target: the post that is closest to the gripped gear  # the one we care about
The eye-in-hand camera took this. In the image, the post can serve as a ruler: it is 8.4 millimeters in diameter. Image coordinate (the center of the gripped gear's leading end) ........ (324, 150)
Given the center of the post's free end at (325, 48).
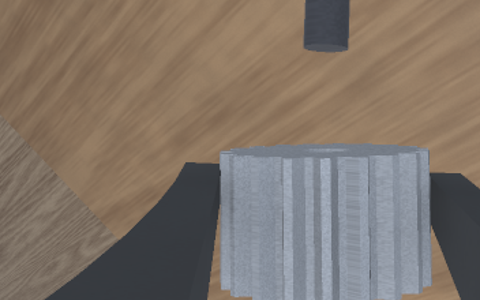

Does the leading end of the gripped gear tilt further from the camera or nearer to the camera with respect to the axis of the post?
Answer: Nearer
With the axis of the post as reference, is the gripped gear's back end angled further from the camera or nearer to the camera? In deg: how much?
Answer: Further, 7.8 degrees
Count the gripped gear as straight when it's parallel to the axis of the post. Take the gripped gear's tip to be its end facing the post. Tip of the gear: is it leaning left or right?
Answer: Left.
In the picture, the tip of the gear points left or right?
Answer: left
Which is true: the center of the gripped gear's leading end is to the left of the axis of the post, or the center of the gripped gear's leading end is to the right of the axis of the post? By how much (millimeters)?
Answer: 0 mm
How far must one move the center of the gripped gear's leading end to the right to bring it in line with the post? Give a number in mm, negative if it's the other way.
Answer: 0
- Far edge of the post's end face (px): (325, 52)
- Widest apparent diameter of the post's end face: 45 px
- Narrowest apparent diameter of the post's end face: 8 px
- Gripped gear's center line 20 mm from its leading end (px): (326, 263)
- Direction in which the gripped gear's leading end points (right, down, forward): [-0.01, -1.00, 0.06]
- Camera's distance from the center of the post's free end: 16.8 cm
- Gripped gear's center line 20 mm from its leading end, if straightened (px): (320, 265)
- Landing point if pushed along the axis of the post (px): (328, 44)
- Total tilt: 8.3 degrees
